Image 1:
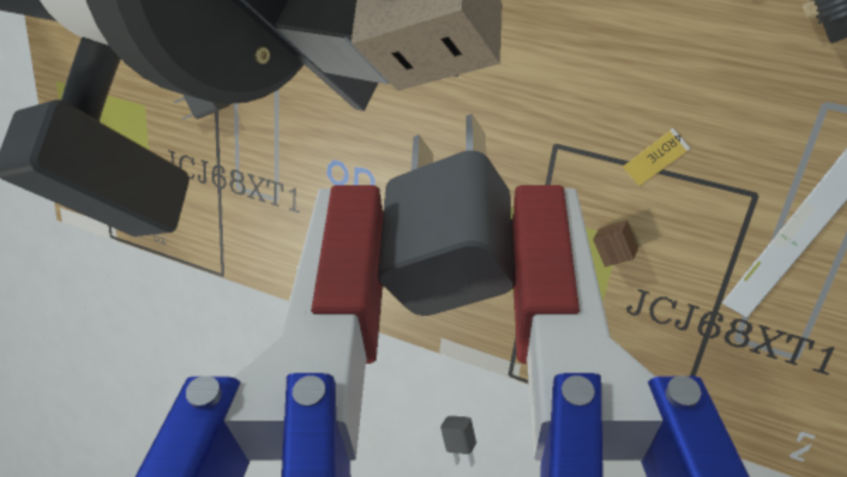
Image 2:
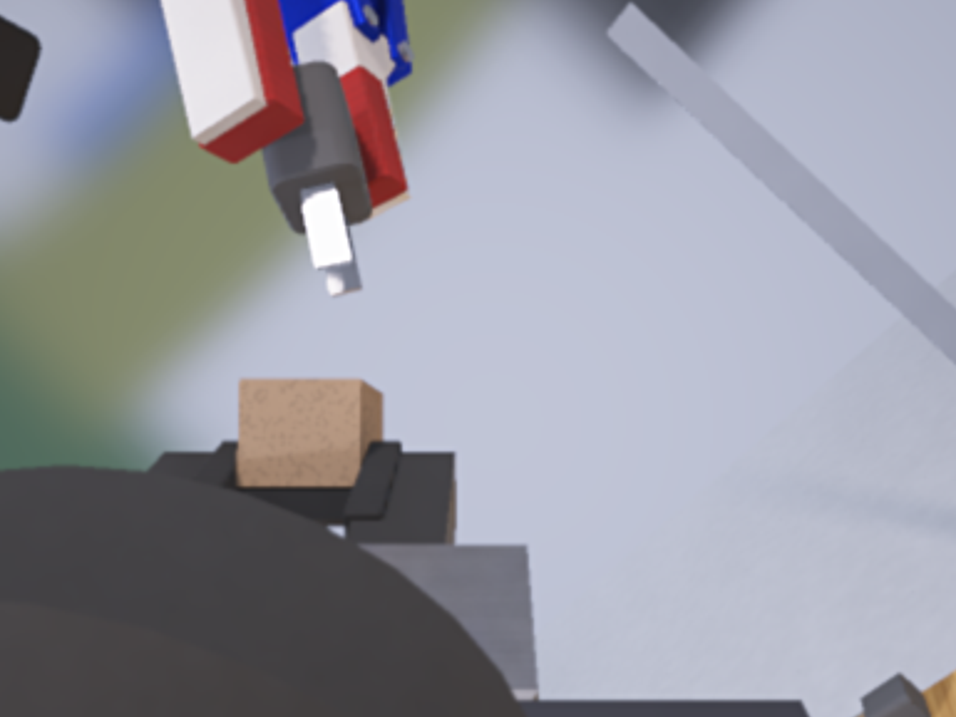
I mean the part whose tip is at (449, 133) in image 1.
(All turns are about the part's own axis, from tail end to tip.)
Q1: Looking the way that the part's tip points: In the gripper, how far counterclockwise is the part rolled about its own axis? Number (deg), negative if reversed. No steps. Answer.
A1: 27
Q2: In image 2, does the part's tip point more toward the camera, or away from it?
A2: Toward
